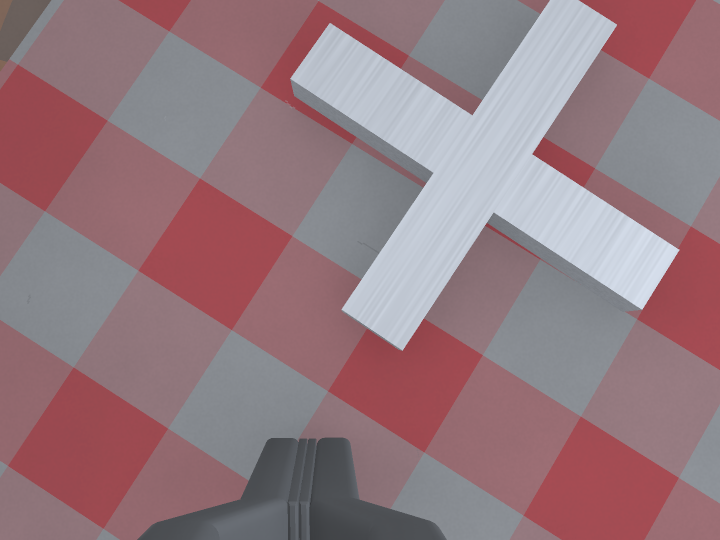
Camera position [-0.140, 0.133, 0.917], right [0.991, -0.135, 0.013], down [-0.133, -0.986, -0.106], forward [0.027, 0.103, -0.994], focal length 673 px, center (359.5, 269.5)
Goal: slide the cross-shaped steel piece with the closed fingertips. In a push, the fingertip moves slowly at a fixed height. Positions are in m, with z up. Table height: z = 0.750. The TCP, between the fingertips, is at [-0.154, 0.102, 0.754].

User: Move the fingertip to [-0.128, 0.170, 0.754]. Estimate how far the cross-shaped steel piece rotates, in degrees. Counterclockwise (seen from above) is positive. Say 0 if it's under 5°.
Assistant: -24

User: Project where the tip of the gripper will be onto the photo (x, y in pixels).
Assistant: [380, 185]
